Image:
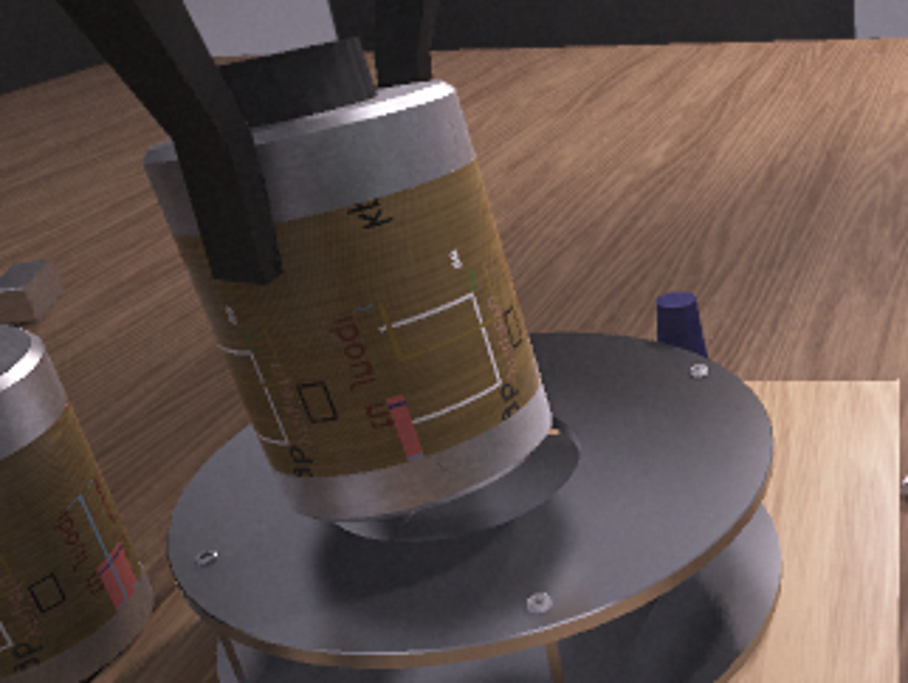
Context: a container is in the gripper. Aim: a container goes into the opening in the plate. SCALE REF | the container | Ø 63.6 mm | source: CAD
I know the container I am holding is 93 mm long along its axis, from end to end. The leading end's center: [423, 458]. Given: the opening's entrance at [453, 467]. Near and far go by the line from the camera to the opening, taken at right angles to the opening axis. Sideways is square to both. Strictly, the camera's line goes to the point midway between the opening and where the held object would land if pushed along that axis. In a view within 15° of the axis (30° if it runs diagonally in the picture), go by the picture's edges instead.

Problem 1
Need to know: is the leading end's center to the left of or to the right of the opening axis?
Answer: Left

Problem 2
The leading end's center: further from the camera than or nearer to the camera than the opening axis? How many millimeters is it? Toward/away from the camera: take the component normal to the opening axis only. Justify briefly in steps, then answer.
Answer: Leading end at [423, 458], opening at [453, 467]
Gap along the axis ≈ 11.5 mm
Pushed straight in, it lands at [433, 499]
Its miss has a component of 26.8 px nearer to the camera
Scale that way ≈ 2.01 px/mm
Offset = 26.8 / 2.01 = 13.3 mm
=> Nearer, 13.3 mm

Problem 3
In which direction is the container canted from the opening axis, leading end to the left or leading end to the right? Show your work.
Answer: Leading end at [423, 458]
50 mm back along its center line: [351, 256]
If it were straight, that would be at [371, 260]
The difference has a component of 19.2 px to the left
At about 4.83 px/mm, that's 19.2 / 4.83 = 4.0 mm
Its top leans asin(4.0 / 50) = 5° that way, so its leading end points to the right
=> Right

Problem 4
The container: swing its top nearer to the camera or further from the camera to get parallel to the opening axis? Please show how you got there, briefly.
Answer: If it were straight, the container would be seen about 61° from end-on
It's seen about 70° from end-on
Its top leans 70 - 61 = 9° further from the camera, so its leading end points nearer to the camera
=> Nearer
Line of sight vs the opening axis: 61°
